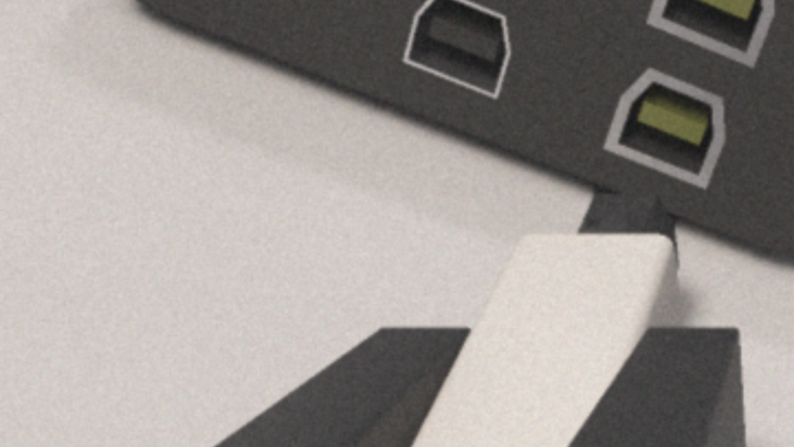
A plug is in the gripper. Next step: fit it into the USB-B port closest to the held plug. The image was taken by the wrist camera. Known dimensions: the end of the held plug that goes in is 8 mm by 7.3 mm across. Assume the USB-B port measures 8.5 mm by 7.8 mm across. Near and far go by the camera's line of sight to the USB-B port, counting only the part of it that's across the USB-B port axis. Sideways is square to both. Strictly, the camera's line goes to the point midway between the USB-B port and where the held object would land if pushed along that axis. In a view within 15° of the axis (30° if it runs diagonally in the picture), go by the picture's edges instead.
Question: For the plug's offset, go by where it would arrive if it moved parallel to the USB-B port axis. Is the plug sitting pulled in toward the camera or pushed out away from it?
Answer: Pushed out away from the camera, 2.3 mm.
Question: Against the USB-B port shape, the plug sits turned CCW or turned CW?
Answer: CCW
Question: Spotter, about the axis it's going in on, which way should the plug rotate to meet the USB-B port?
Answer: Clockwise
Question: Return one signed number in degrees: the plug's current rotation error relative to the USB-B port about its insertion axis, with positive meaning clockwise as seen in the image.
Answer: -24
